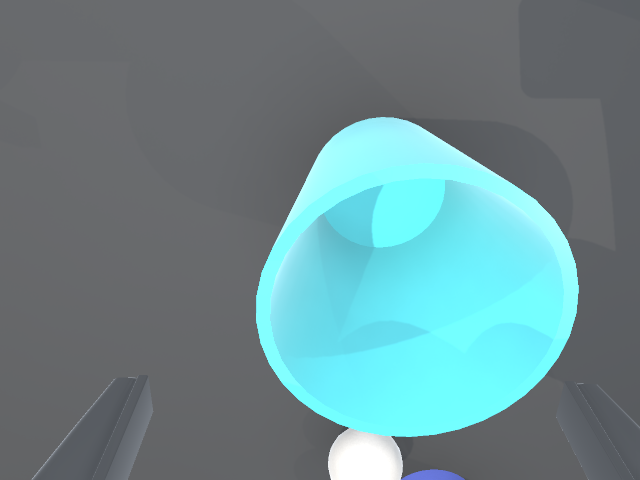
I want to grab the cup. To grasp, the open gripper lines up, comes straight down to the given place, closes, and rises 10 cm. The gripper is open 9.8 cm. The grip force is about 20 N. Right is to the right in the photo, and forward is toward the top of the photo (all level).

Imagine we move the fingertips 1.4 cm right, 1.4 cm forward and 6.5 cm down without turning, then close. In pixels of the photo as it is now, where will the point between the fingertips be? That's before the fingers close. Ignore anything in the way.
[389, 228]

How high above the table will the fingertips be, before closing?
4.1 cm

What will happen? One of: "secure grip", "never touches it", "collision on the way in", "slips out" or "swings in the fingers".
secure grip

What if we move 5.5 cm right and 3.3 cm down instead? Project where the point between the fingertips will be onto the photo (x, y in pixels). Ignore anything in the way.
[538, 319]

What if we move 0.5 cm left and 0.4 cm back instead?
[333, 407]

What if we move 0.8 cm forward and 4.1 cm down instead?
[348, 281]

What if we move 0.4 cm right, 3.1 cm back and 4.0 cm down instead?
[359, 388]

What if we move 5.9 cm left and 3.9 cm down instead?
[152, 307]

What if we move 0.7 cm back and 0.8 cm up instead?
[356, 443]

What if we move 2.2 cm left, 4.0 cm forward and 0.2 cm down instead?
[256, 241]
